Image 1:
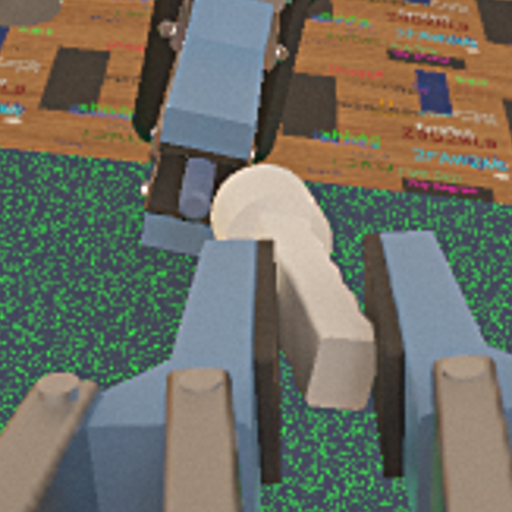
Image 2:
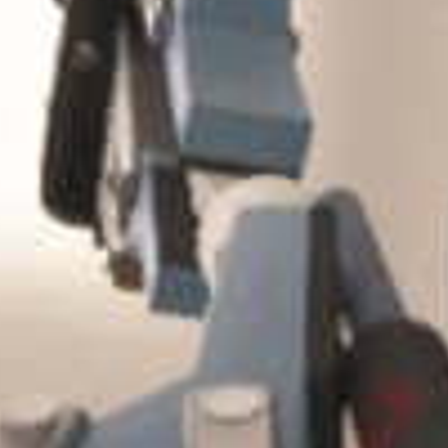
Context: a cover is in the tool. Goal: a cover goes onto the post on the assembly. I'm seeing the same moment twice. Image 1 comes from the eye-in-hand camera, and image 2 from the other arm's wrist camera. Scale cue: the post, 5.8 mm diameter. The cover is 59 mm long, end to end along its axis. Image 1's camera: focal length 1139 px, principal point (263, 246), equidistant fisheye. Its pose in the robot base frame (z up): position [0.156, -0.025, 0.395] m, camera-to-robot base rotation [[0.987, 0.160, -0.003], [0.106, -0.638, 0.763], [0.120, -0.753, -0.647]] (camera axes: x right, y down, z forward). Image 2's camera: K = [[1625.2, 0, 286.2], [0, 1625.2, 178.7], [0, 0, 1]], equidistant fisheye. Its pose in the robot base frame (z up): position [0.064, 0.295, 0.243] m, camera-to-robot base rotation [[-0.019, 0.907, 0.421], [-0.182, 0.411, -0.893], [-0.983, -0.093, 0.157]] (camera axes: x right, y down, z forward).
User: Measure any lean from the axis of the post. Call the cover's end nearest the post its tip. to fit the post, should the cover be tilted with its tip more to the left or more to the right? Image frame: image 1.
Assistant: right

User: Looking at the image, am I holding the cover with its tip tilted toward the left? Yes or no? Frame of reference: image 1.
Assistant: Yes

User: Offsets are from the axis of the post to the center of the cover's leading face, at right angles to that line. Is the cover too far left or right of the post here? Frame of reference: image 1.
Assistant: right

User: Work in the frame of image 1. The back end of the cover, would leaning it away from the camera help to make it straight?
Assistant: Yes

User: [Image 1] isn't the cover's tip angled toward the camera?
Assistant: no

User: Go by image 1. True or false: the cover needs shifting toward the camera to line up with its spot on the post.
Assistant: False
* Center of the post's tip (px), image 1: (193, 207)
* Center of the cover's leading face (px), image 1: (261, 213)
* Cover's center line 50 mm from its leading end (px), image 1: (327, 343)
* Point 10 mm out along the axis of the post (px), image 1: (190, 228)
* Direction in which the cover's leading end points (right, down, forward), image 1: [-0.18, -0.37, 0.91]
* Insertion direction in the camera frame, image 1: [0.01, -0.40, 0.92]
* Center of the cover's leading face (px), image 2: (287, 273)
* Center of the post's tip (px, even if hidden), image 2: (335, 208)
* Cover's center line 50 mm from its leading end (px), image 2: (230, 190)
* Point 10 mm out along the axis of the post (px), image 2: (323, 175)
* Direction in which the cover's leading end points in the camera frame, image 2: [0.17, 0.19, -0.97]
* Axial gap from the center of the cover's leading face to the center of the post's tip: 8.7 mm
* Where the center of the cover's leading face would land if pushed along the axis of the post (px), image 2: (296, 306)
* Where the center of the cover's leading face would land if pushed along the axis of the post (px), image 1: (261, 195)
